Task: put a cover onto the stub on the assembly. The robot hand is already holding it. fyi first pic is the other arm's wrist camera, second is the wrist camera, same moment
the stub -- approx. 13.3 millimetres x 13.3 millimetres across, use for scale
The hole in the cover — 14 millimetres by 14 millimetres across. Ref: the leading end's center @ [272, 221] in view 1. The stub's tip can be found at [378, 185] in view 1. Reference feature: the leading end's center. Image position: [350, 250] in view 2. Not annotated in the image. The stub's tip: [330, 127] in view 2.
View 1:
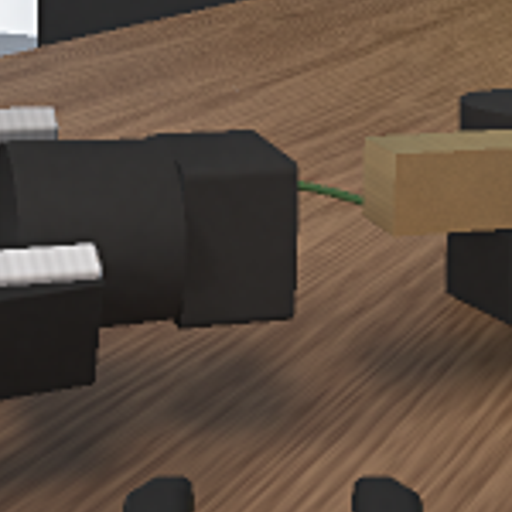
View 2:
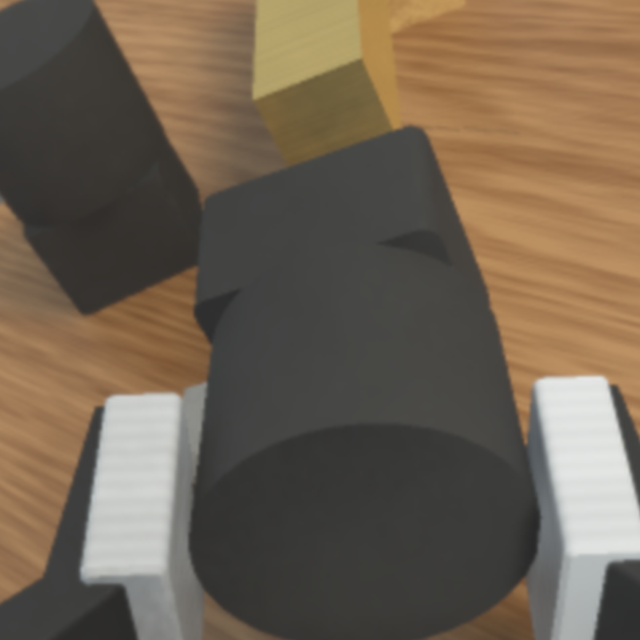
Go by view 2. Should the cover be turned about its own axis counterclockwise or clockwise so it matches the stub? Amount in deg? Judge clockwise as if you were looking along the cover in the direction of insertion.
counterclockwise, 1 deg
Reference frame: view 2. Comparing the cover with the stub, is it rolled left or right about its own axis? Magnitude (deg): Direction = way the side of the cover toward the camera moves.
right, 1 deg
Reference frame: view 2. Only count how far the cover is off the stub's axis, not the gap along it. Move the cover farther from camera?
No
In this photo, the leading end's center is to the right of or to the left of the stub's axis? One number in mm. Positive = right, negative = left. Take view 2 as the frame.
1.7
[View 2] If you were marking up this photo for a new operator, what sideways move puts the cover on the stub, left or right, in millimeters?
Left, 1.7 mm
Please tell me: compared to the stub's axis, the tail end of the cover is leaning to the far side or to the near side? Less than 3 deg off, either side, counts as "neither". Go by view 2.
neither
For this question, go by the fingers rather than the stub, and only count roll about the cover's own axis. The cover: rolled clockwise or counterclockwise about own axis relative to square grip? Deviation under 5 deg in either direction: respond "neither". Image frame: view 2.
counterclockwise
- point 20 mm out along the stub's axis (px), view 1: [260, 193]
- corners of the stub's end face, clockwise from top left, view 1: [364, 136], [395, 154], [393, 236], [362, 215]
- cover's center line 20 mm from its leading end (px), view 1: [148, 229]
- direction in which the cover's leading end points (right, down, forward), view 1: [0.95, -0.02, 0.31]
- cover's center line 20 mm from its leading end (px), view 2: [357, 374]
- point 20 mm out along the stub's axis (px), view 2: [333, 230]
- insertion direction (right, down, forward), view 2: [-0.05, -0.72, 0.69]
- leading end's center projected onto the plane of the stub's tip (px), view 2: [346, 159]
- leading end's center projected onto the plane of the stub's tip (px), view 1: [378, 213]
